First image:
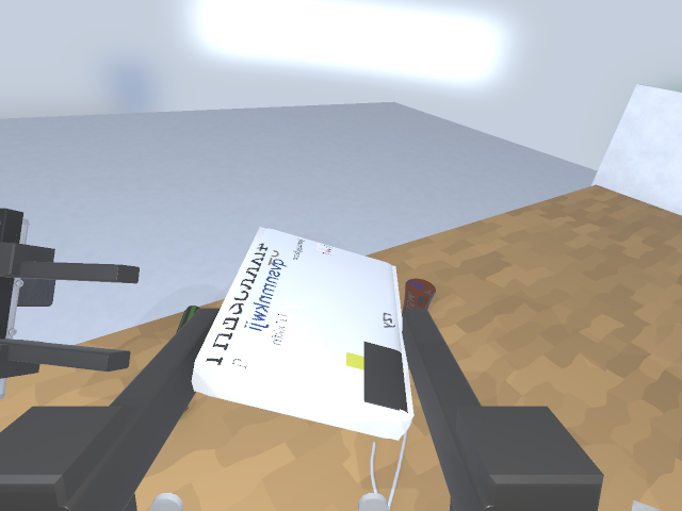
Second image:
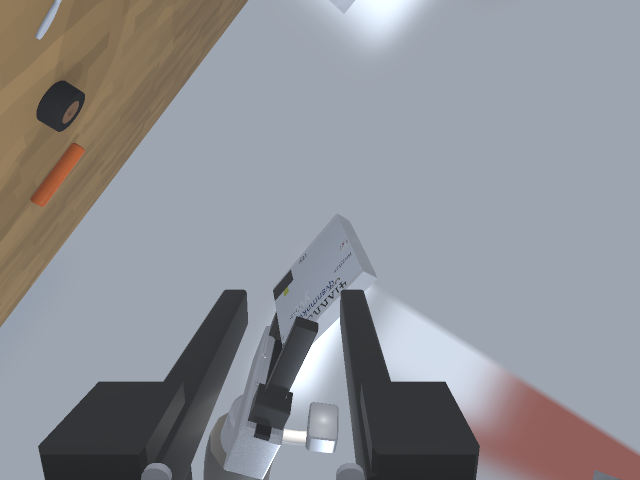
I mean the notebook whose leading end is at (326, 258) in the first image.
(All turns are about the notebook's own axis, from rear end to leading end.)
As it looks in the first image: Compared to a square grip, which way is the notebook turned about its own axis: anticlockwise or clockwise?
clockwise
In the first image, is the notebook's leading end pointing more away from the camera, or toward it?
away
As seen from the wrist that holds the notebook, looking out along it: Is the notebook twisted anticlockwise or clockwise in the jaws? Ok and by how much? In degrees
clockwise, 17°
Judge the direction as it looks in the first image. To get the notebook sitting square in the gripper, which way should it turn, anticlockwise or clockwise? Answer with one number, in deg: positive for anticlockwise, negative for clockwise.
17
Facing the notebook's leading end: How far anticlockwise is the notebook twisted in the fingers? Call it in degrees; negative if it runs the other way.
17
